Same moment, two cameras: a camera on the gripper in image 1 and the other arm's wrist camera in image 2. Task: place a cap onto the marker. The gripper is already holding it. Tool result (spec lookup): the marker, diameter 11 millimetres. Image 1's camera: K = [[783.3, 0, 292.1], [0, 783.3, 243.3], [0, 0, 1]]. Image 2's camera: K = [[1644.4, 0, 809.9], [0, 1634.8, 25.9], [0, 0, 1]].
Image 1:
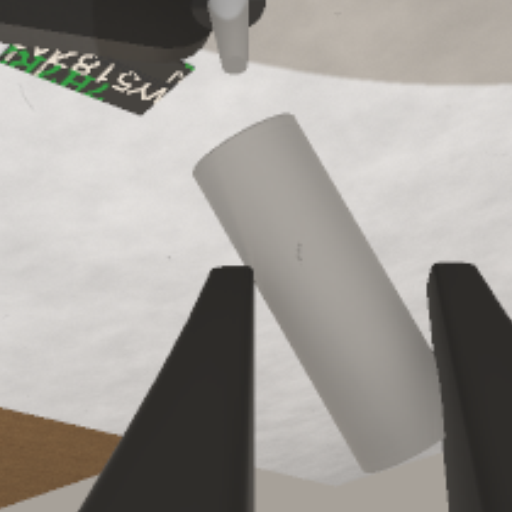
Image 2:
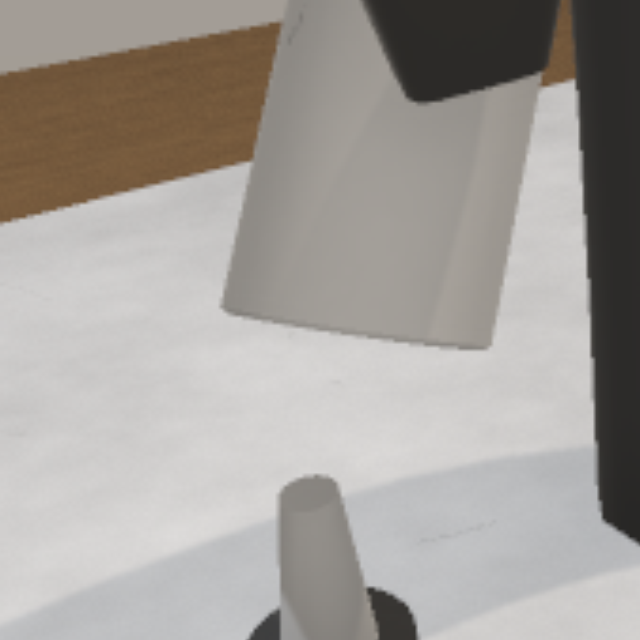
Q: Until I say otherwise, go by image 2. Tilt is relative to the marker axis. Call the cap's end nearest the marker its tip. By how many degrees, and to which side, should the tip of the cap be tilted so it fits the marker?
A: 19° to the right
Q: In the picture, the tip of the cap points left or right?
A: left
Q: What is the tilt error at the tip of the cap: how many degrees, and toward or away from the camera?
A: 29° toward the camera
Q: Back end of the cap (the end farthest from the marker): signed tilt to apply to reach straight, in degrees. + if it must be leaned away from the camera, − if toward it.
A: -29°
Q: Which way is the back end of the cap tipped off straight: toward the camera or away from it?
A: The back end is tipped away from the camera.
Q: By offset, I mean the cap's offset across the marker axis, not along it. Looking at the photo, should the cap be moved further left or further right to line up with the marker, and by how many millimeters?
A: Further left, 4 mm
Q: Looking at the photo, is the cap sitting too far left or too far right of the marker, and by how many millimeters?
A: Too far right, 4 mm
